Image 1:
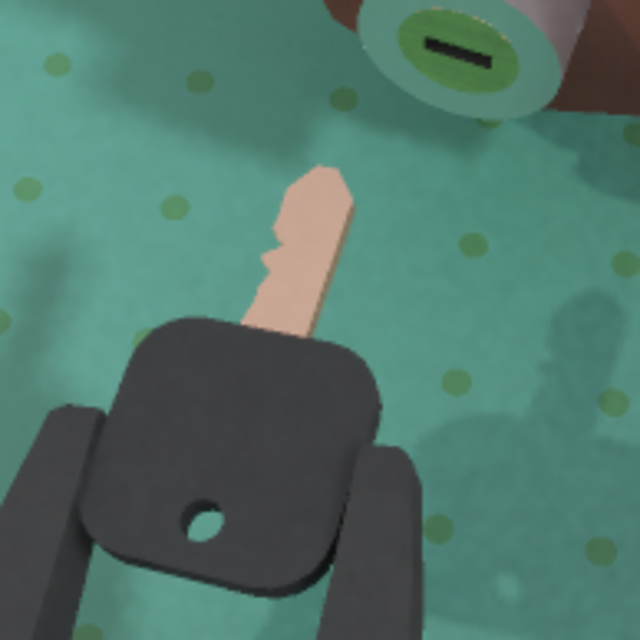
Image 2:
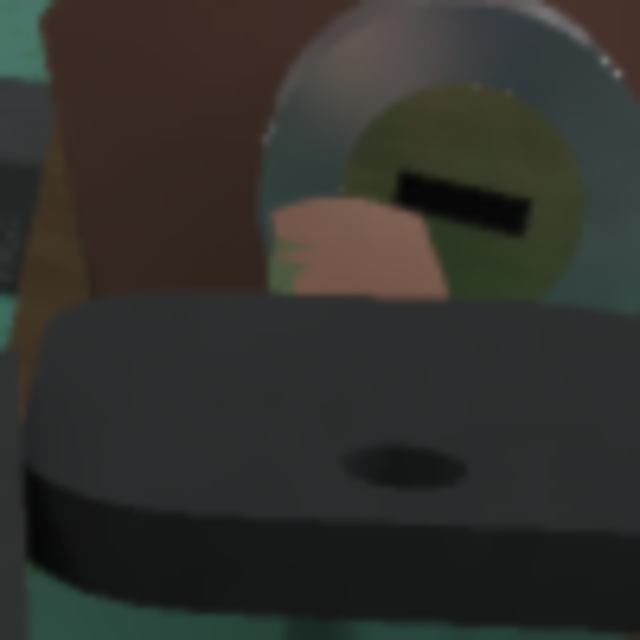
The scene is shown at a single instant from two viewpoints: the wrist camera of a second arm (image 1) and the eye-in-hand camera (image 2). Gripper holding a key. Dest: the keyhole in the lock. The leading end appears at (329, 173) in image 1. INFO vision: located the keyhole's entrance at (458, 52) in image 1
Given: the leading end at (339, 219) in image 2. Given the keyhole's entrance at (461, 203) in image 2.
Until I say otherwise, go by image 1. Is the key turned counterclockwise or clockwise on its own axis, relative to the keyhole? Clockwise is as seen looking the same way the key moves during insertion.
Counterclockwise
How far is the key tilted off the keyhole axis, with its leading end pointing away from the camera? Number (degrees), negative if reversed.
-1
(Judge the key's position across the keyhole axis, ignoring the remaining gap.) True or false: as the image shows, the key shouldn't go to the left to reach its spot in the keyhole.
True
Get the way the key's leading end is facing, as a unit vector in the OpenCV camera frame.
[0.30, -0.90, 0.32]
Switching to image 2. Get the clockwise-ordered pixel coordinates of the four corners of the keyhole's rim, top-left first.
(399, 168), (532, 199), (524, 239), (390, 208)
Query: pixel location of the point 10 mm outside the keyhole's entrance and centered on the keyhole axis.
(470, 244)
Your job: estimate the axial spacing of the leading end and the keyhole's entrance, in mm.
19
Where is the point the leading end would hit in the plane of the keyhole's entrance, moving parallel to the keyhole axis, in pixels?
(340, 146)
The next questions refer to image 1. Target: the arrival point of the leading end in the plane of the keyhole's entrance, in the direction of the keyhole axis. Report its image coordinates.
(394, 23)
